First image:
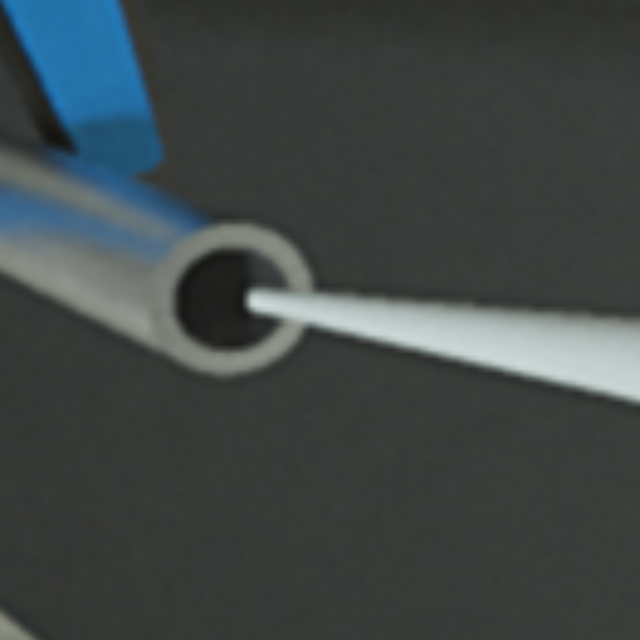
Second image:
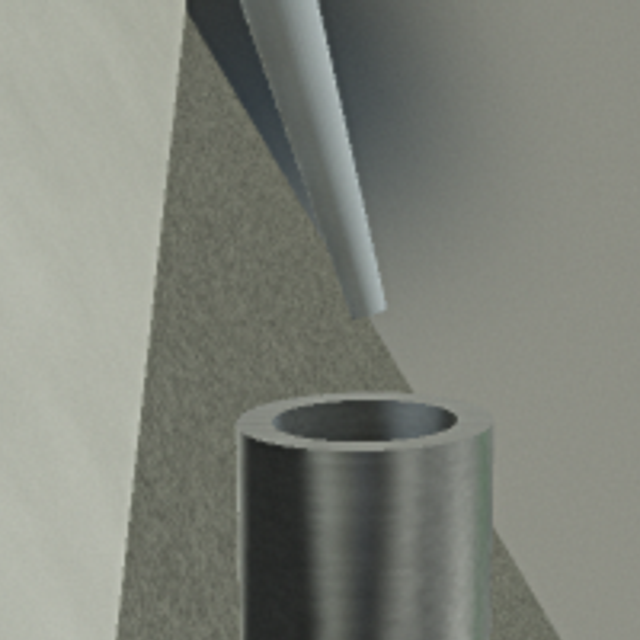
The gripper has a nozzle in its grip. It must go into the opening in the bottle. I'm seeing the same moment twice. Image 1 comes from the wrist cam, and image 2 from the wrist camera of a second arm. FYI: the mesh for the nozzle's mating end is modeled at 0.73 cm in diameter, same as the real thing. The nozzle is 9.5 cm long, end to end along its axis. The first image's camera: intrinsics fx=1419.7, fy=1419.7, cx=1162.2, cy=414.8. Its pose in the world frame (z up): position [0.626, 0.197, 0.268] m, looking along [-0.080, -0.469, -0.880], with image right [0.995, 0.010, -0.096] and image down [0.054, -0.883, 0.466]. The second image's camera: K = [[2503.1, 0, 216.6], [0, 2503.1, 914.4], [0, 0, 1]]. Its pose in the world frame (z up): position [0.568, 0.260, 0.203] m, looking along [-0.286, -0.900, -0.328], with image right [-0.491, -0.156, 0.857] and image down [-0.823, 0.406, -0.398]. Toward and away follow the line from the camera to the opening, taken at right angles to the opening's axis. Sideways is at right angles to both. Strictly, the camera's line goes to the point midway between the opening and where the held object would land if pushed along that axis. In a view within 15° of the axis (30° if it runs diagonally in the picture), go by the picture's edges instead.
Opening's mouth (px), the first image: (233, 299)
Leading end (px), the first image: (257, 299)
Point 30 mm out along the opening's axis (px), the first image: (488, 413)
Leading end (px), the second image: (369, 313)
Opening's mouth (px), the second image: (364, 420)
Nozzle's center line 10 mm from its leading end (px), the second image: (297, 63)
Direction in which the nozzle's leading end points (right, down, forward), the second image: [0.30, 0.89, 0.35]
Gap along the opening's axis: 4.6 mm
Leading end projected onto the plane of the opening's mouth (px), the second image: (369, 427)
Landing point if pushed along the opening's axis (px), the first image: (223, 284)
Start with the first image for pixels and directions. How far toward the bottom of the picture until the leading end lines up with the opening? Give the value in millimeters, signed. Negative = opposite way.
0.7
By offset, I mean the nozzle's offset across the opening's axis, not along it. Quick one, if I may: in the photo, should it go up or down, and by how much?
Down, 0.7 mm
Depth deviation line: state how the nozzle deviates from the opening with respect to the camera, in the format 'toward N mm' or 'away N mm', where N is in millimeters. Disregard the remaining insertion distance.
toward 1.1 mm
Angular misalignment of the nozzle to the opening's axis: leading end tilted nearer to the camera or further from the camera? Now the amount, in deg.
Nearer, 11.4°
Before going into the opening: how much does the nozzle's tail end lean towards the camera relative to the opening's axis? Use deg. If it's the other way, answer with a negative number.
-11.4
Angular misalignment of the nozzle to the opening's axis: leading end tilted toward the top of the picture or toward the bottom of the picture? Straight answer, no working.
Down
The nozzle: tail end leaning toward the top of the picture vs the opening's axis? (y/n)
Yes
